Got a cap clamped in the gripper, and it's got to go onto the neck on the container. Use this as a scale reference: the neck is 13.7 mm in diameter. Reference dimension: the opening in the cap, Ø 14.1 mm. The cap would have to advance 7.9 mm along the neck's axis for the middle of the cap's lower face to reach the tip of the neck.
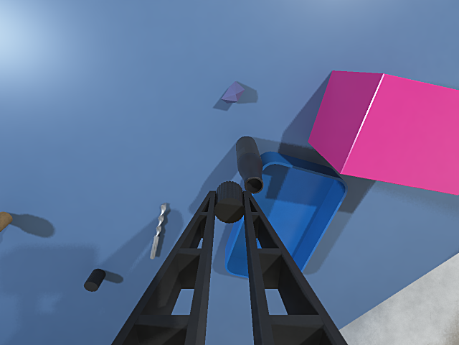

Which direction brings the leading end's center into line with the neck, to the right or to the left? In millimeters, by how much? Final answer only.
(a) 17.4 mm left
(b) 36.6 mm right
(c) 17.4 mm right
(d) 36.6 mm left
c

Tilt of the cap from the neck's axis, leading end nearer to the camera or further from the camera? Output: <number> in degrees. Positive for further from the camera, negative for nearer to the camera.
0.0
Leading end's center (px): (229, 192)
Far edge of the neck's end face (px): (254, 194)
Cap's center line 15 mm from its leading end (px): (229, 204)
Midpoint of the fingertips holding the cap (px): (229, 197)
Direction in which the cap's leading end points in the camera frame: [0.00, -0.42, 0.91]
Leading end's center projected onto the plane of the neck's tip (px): (229, 187)
